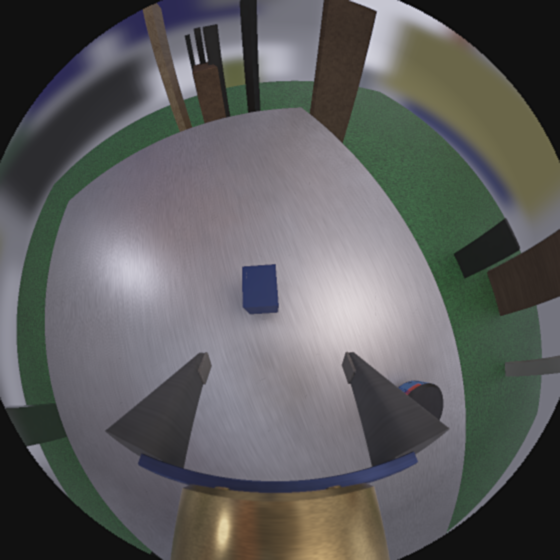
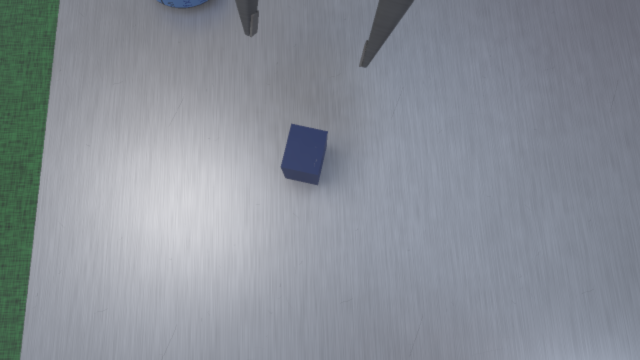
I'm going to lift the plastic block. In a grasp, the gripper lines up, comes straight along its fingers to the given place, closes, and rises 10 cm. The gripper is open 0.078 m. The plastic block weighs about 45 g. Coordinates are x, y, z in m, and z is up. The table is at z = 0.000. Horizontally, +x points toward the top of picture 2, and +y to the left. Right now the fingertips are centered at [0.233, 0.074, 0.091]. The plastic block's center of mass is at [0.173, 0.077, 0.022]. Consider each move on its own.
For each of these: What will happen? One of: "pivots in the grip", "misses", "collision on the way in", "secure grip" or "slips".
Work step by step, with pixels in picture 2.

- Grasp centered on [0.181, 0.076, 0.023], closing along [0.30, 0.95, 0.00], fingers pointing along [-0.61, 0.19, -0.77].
Open fingertips: [263, 134] and [350, 160]
Their height above the table: 0.023 m
Way in: clear.
The fingers overlap it by 0.024 m from their tips.
Width at the pads: 0.031 m
Once gripped, the pads press on it head-on.
Weight: about 45 g
Center of mass: [305, 156]
The pads can hold that.
Answer: secure grip

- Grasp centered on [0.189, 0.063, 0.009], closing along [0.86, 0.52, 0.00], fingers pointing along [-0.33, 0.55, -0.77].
Open fingertips: [299, 108] and [344, 179]
Their height above the table: 0.009 m
Way in: clear.
The fingers overlap it by 0.012 m from their tips.
They meet a corner or a slope.
That's too steep for friction to hold.
Answer: slips
